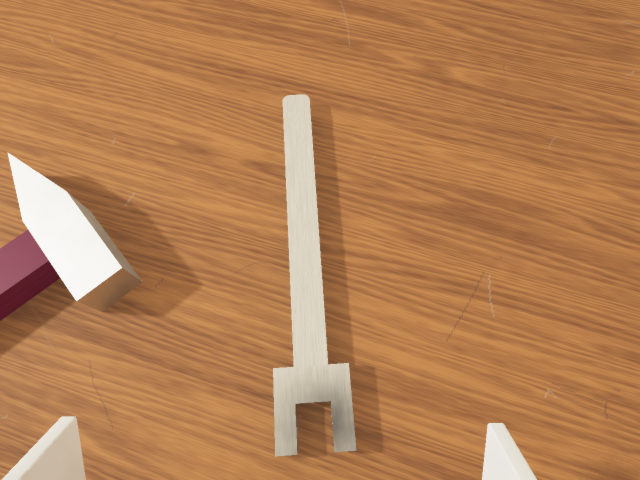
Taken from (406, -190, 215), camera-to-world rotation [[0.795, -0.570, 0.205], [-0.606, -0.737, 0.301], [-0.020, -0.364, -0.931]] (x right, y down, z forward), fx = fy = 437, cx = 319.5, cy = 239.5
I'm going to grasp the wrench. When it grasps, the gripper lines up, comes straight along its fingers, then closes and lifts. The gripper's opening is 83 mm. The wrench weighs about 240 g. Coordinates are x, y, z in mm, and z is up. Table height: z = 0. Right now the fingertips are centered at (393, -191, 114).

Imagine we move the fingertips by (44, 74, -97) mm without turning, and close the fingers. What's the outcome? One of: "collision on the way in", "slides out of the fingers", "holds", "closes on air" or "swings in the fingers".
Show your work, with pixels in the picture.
Open fingertips: (202, 241) and (372, 242)
Their height above the table: 17 mm
Way in: clear.
Between the pads: nothing. They close 3 mm short of it.
Answer: closes on air
